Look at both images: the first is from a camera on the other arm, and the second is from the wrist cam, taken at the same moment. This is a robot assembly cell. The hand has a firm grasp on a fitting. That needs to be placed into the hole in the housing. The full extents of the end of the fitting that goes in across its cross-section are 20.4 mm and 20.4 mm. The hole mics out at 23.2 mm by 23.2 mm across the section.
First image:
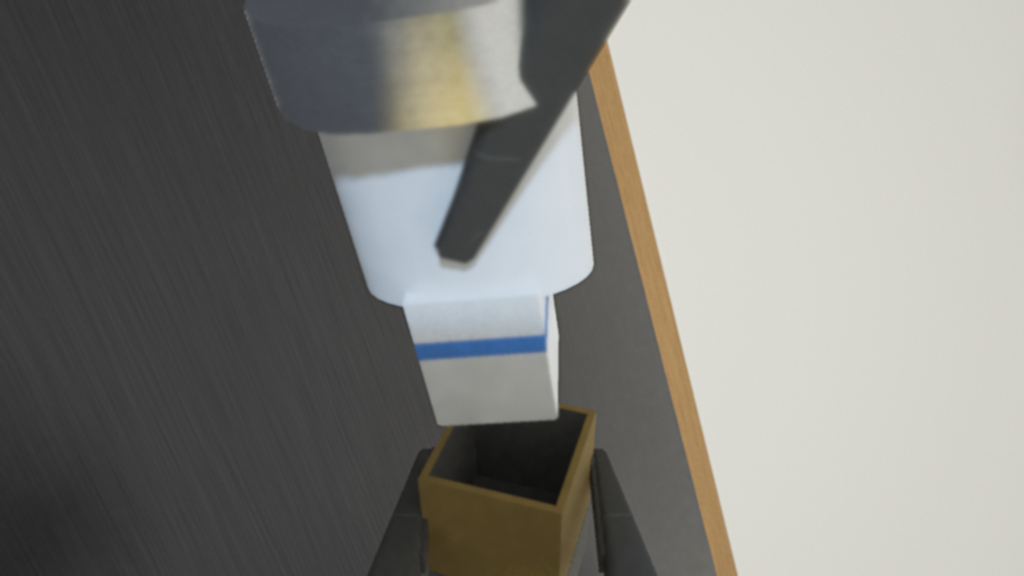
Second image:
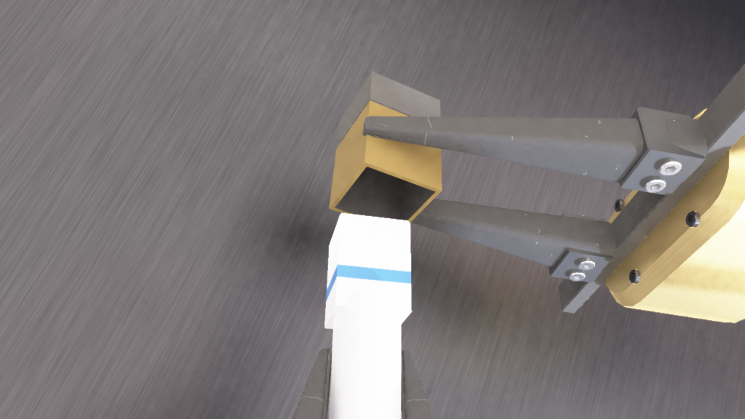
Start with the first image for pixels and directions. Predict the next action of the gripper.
Swing the fitting's tail end 8° right and 3° to the far side, pivoting on its leading end. Roll it 14° clockwise, as seen from its tail end. Move the fitting 2 mm right and 4 mm to the near side. Then slide it straight in.

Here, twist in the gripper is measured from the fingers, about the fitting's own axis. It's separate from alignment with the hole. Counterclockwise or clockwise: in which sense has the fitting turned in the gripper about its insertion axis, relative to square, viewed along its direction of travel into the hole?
Clockwise

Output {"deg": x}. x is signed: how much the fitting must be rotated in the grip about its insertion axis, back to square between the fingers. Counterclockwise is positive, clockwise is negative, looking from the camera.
{"deg": 11}
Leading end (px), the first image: (501, 381)
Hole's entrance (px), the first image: (511, 443)
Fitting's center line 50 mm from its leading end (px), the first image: (448, 131)
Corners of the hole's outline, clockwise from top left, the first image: (472, 389), (587, 413), (556, 506), (428, 475)
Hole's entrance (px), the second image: (383, 200)
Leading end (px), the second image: (368, 231)
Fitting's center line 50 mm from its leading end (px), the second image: (364, 403)
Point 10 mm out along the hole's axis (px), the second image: (382, 226)
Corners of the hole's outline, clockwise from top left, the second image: (366, 166), (435, 191), (398, 229), (334, 207)
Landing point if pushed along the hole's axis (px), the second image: (370, 201)
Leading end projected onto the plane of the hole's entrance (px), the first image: (502, 427)

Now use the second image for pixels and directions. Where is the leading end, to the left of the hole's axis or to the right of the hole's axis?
Left

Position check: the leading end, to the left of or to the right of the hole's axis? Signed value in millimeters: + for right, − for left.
-4
